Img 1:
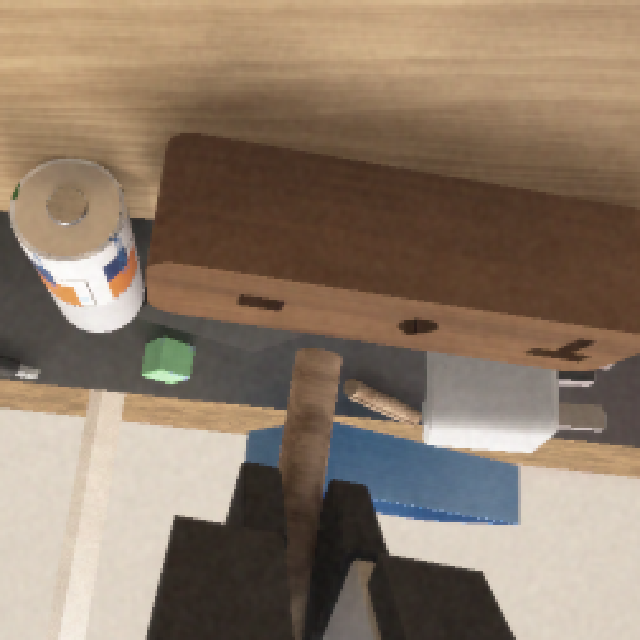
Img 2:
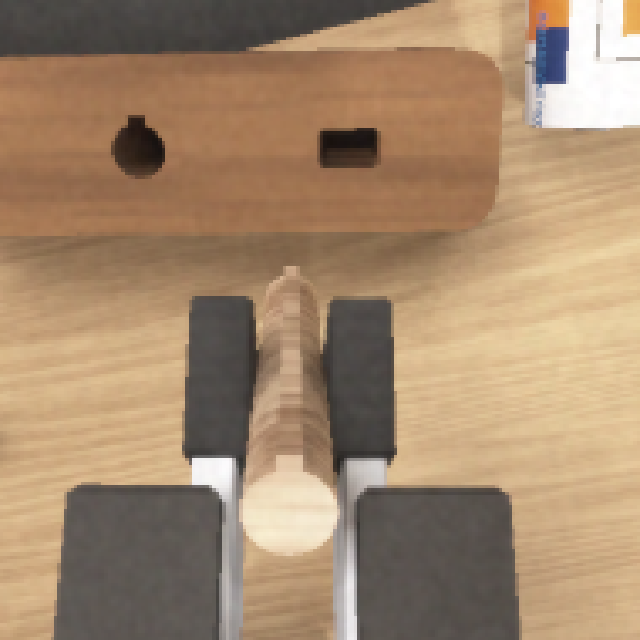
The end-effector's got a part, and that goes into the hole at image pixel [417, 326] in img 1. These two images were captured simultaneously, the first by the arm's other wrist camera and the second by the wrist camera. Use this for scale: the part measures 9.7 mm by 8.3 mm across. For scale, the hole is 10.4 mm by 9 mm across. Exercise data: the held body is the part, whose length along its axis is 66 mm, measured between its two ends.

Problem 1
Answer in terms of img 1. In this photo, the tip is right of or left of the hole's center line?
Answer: left
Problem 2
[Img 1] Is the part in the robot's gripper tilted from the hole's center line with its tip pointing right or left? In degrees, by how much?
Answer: right, 4 deg
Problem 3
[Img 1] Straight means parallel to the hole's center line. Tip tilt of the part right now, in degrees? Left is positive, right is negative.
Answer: -4°
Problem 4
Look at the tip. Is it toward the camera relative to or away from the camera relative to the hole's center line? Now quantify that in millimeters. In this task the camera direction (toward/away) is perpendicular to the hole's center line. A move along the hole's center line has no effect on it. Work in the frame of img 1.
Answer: toward, 28 mm
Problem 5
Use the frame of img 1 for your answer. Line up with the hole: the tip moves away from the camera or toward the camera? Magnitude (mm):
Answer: away, 28 mm
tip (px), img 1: (318, 355)
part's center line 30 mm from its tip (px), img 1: (293, 525)
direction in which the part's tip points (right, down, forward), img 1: [0.18, -0.95, 0.25]
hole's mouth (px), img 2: (138, 151)
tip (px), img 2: (291, 300)
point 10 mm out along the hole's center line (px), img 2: (124, 159)
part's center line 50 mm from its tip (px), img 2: (289, 434)
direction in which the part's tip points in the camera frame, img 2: [-0.01, -0.36, 0.93]
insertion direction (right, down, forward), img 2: [0.05, -0.37, 0.93]
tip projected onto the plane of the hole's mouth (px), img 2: (297, 272)
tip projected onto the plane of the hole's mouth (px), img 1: (325, 270)
